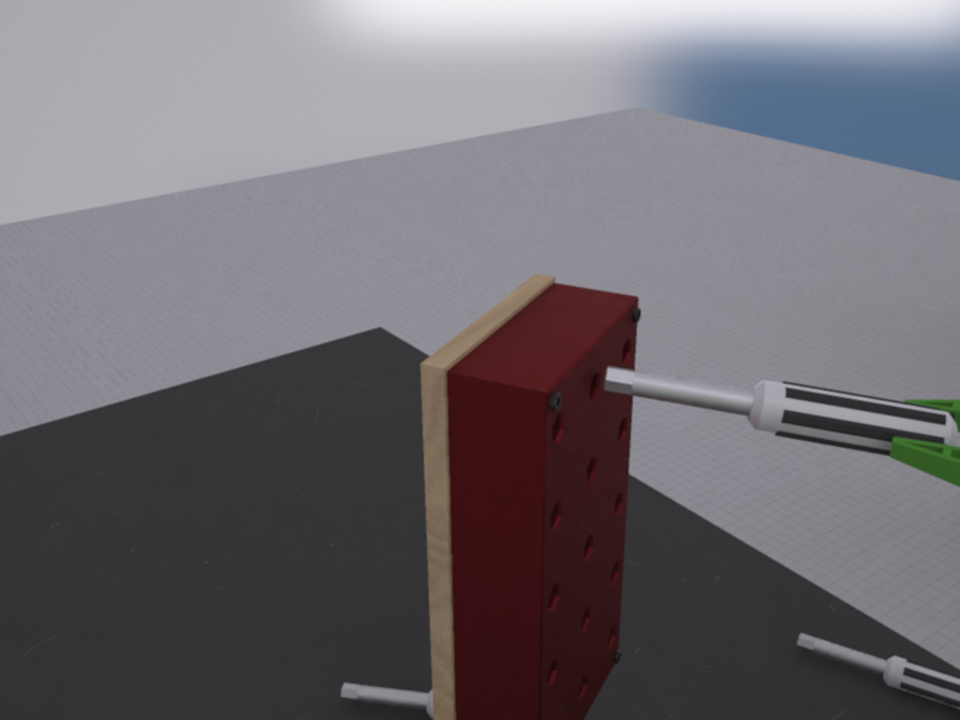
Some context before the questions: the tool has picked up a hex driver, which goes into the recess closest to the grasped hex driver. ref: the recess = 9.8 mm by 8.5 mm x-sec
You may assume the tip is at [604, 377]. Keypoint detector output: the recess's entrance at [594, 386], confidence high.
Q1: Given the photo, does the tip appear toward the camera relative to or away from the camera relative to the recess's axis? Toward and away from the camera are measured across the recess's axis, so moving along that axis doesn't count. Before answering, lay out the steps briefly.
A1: Tip at [604, 377], recess at [594, 386]
Gap along the axis ≈ 3.5 mm
Pushed straight in, it lands at [595, 375]
Its miss has a component of 1.9 px toward the camera
Scale that way ≈ 0.87 px/mm
Offset = 1.9 / 0.87 = 2.2 mm
Answer: Toward
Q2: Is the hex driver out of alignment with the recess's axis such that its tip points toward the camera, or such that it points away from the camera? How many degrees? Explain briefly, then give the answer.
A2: If it were straight, the hex driver would be seen about 73° from end-on
It's seen about 91° from end-on
Its tail end leans 91 - 73 = 18° away from the camera, so its tip points toward the camera
Answer: 18° toward
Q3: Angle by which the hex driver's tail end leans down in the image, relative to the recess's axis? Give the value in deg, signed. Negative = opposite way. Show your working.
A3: Tip at [604, 377]
50 mm back along its center line: [746, 402]
If it were straight, that would be at [745, 405]
The difference has a component of 3.9 px up in the image
At about 2.93 px/mm, that's 3.9 / 2.93 = 1.3 mm
Its tail end leans asin(1.3 / 50) = 1° that way, so its tip points down in the image
Answer: -1
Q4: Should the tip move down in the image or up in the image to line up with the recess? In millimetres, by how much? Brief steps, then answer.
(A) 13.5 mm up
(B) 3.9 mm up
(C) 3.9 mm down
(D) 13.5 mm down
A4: Tip at [604, 377], recess at [594, 386]
Gap along the axis ≈ 3.5 mm
Pushed straight in, it lands at [595, 375]
Its miss has a component of 11.0 px up in the image
Scale that way ≈ 2.81 px/mm
Offset = 11.0 / 2.81 = 3.9 mm
Answer: C
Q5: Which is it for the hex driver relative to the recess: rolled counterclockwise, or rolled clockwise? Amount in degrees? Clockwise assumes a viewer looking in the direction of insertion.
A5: 12° counterclockwise
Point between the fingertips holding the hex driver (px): [897, 427]
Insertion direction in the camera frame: [-0.89, -0.18, 0.41]
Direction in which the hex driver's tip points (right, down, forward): [-0.98, -0.17, 0.11]
